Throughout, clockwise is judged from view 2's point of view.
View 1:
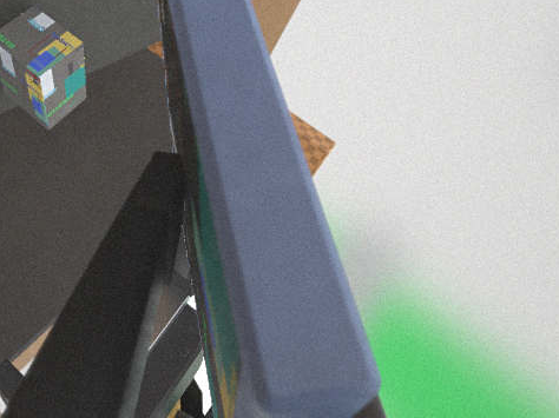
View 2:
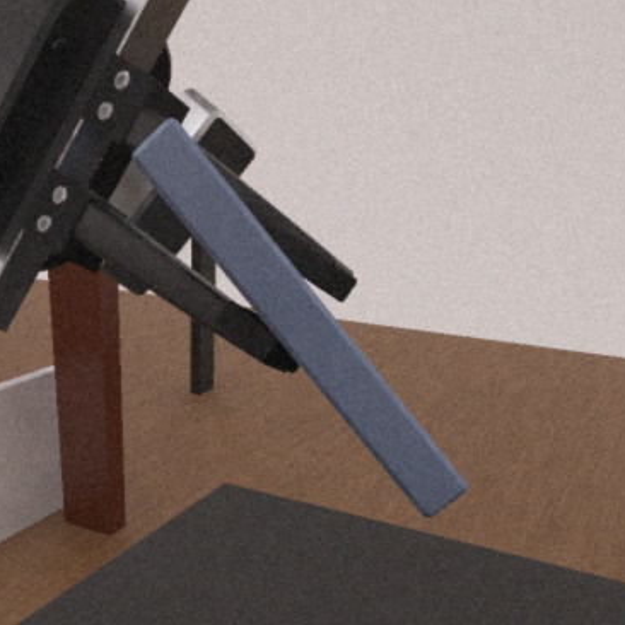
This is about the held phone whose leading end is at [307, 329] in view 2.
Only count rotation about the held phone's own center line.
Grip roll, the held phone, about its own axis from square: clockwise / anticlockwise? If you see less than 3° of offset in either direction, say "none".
Clockwise
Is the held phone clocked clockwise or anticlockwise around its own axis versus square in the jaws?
Clockwise
